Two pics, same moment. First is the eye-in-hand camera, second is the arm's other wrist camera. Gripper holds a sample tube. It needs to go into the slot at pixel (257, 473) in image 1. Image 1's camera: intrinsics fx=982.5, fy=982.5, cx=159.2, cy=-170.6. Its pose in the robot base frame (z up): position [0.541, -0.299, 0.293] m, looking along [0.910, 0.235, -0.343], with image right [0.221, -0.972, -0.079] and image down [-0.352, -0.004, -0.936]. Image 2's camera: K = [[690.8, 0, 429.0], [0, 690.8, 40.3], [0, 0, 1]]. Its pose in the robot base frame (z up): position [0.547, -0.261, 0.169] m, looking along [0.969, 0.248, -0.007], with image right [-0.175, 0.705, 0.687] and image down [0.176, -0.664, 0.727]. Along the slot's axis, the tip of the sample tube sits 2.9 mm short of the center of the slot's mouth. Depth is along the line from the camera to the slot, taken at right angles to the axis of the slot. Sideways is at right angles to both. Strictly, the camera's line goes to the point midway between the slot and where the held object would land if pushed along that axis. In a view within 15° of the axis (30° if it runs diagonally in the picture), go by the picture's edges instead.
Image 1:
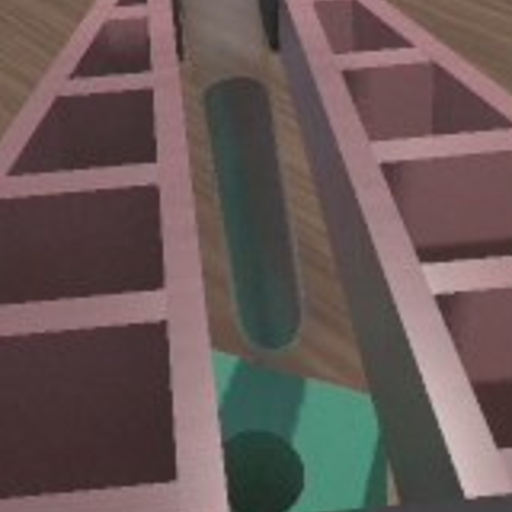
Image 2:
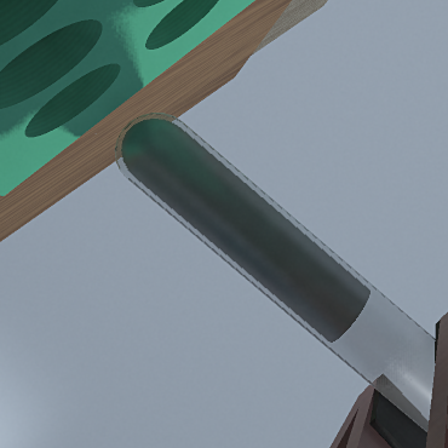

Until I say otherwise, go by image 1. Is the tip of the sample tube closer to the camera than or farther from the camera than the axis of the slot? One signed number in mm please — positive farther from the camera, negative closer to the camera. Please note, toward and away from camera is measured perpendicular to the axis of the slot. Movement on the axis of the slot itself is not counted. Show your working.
Image 1: leading end at (274, 343), slot at (257, 473)
Image 2: leading end at (127, 125), slot at (74, 100)
Let g be the gap along the axis, d the offset away from image 1's camera, and s the offset to the right in image 1
s ≈ 4.1 mm
In image 1 it looks 19.5 mm out along the axis: 0.6 g + 0.8 d - 0.01 s = 19.5
In image 2 it looks 8.7 mm out along the axis: 0.96 g + 0.25 d + 0.09 s = 8.7
Solving: g = 2.9 mm, d = 22.3 mm
Answer: +22.3

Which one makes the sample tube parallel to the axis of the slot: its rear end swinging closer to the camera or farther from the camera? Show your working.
If it were straight, the sample tube would be seen about 42° from end-on
It's seen about 47° from end-on
Its rear end leans 47 - 42 = 5° farther from the camera, so its leading end points closer to the camera
Answer: closer

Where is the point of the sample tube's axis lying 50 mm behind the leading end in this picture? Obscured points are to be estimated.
(236, 100)

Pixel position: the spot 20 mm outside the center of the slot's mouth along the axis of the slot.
(251, 380)

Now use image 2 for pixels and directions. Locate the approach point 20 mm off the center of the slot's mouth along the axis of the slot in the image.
(171, 203)

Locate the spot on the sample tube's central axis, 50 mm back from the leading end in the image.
(344, 311)

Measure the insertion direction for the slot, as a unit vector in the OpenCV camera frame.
[-0.69, -0.73, 0.01]

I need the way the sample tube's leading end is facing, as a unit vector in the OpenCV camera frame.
[-0.74, -0.67, -0.07]

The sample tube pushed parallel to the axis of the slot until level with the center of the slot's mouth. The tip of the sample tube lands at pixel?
(115, 113)

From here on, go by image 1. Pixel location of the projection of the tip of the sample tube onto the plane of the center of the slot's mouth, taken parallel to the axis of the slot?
(275, 355)
